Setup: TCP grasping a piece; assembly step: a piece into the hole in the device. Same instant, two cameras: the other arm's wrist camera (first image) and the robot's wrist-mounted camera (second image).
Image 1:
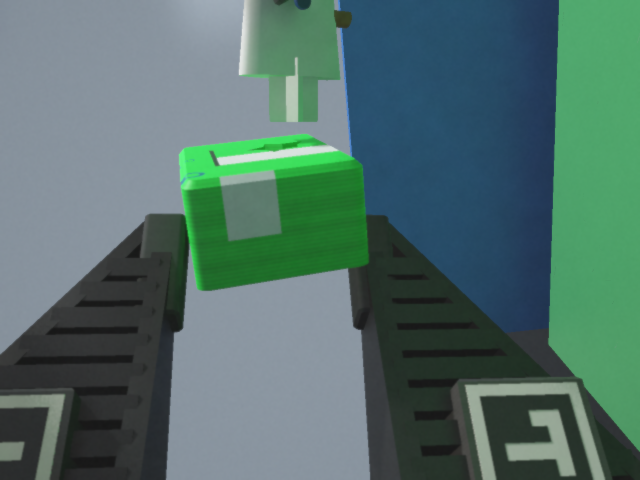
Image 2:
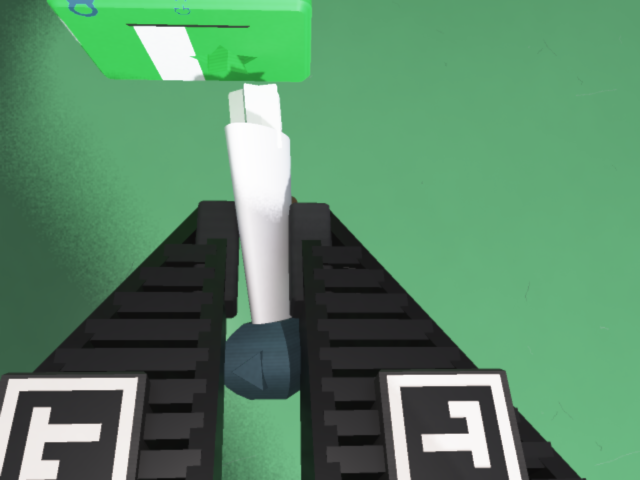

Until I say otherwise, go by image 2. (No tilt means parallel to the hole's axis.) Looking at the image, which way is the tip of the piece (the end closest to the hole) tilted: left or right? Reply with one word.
left
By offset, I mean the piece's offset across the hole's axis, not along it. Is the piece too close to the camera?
No.
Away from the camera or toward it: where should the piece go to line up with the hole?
Toward it
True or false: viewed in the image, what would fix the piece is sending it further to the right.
False
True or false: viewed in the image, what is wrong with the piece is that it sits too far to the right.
True
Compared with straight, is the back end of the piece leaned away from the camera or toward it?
Away from the camera
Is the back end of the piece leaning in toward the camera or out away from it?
away
